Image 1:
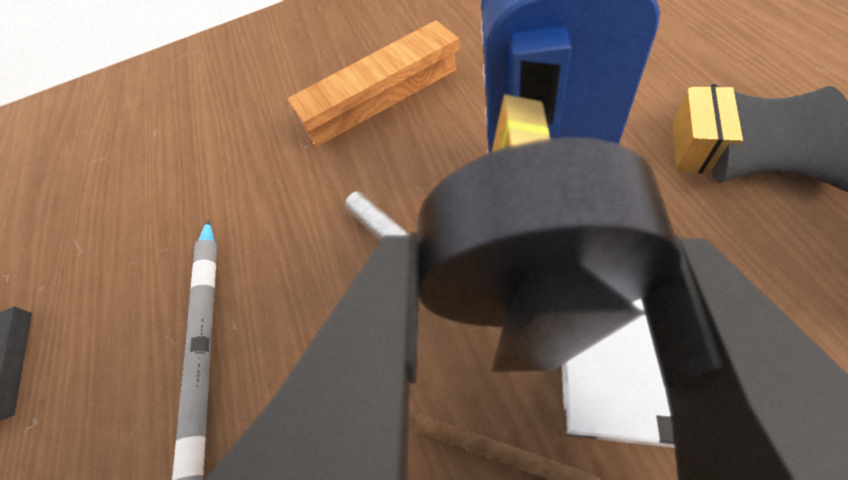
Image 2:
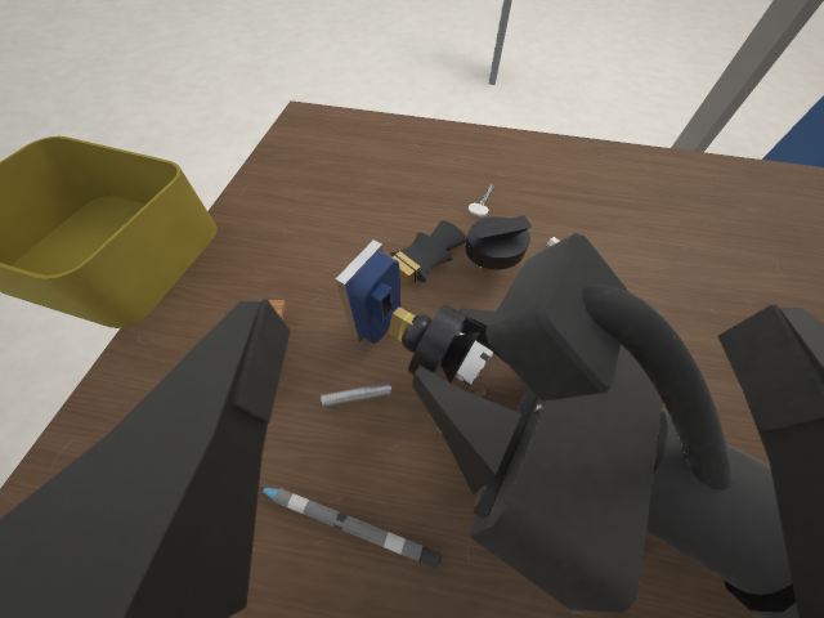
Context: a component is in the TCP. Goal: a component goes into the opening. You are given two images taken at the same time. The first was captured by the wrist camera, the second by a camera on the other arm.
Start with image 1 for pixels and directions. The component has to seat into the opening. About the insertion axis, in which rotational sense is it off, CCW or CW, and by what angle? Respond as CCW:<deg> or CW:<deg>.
CW:9
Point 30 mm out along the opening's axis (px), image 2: (429, 329)
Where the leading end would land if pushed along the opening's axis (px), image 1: (510, 100)
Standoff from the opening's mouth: 9.1 mm
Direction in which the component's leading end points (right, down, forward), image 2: [-0.86, -0.48, 0.19]
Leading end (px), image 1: (514, 128)
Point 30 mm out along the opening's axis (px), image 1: (556, 206)
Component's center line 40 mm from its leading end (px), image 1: (541, 306)

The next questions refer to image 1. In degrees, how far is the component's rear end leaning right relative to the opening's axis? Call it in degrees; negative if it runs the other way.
+1
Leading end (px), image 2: (393, 319)
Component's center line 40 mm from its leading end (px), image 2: (452, 353)
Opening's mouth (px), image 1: (537, 98)
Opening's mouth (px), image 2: (387, 305)

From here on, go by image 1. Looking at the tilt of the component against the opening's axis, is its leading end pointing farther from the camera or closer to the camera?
Closer

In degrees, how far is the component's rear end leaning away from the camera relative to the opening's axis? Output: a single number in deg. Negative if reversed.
+5
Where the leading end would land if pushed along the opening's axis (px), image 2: (381, 312)

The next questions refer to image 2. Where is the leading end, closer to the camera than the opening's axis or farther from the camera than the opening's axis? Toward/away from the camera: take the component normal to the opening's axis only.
Closer

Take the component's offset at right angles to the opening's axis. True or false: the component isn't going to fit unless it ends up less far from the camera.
False
